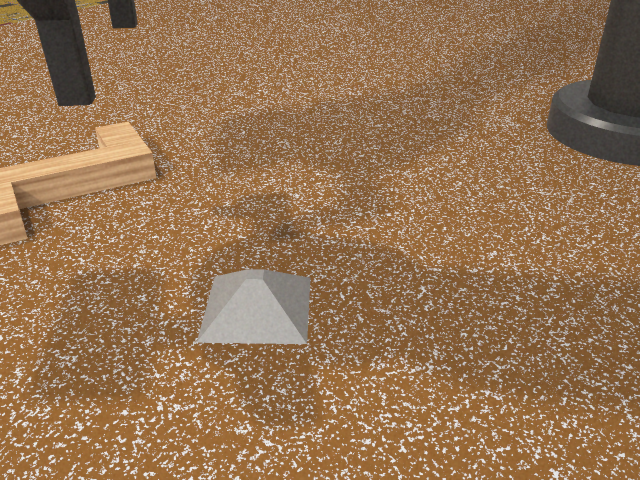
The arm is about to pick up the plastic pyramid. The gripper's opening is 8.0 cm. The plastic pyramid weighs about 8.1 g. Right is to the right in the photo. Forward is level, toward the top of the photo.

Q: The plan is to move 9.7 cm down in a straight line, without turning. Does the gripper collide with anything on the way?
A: Yes
